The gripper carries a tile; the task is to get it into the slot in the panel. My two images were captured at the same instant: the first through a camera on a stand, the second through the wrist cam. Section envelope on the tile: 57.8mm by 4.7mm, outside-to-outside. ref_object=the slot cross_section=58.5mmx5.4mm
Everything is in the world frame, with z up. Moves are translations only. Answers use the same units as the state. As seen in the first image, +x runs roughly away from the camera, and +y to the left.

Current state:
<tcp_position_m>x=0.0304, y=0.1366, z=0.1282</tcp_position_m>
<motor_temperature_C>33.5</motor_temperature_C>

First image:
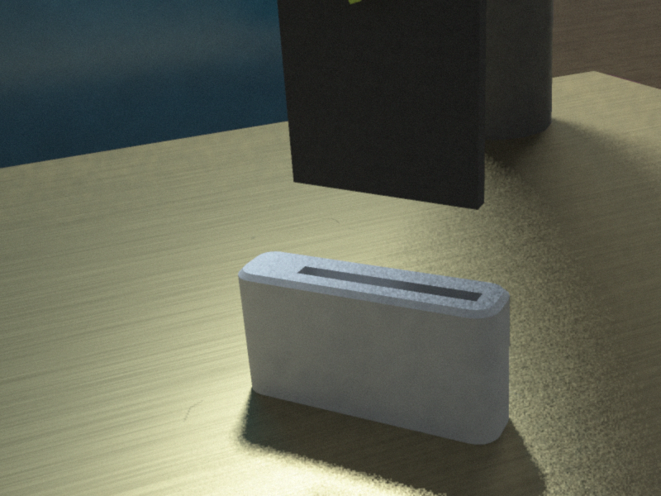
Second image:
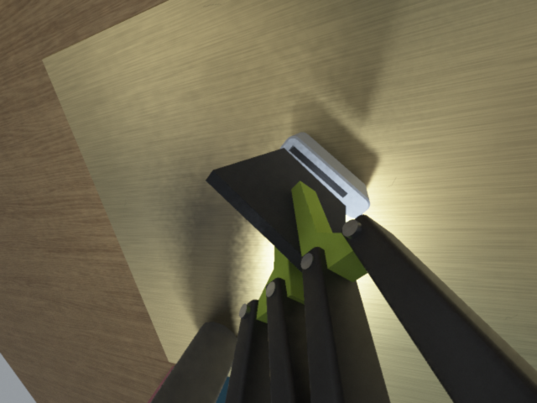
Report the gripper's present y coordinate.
0.1366
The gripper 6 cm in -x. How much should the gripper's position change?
x=-0.0600, y=0.0000, z=0.0000
